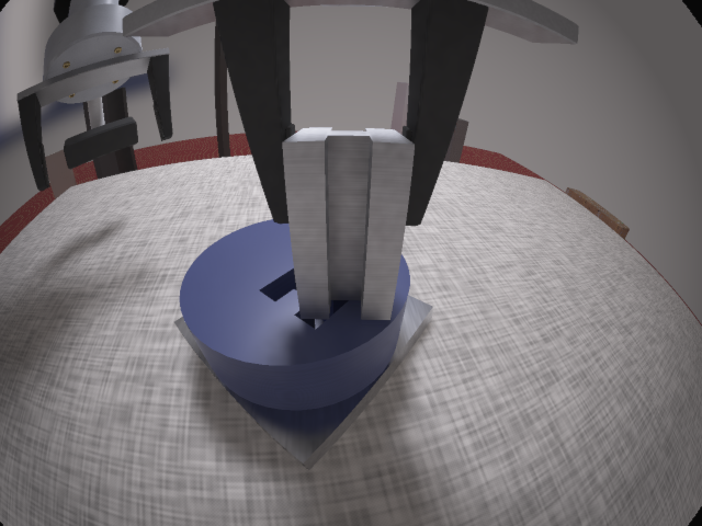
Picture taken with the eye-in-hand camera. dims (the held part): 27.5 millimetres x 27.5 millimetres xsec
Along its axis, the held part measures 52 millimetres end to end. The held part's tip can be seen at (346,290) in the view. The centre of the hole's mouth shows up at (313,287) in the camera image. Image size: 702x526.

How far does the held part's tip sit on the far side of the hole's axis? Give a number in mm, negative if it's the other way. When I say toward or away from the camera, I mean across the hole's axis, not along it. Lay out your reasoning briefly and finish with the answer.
Tip at (346,290), hole at (313,287)
Gap along the axis ≈ 1.0 mm
Pushed straight in, it lands at (346,292)
Its miss has a component of 6.7 px closer to the camera
Scale that way ≈ 1.86 px/mm
Offset = 6.7 / 1.86 = 3.6 mm
So: -3.6

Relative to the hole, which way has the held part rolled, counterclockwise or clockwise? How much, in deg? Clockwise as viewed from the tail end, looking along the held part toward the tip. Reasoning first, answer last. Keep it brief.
Across its tip, its midline runs from (306,289) to (385,291)
Matched to the hole, that would run from (316,275) to (379,307)
So it's rolled about 37° counterclockwise
So: Counterclockwise, 37 degrees

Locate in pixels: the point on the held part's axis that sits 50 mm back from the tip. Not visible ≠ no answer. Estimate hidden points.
(348,138)

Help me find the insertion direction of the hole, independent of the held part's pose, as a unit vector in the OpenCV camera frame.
[-0.01, 0.81, 0.58]

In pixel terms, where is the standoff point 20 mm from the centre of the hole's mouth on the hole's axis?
(309,238)

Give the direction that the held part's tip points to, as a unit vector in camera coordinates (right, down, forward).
[-0.01, 0.81, 0.58]

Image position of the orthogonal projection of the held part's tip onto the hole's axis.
(313,284)
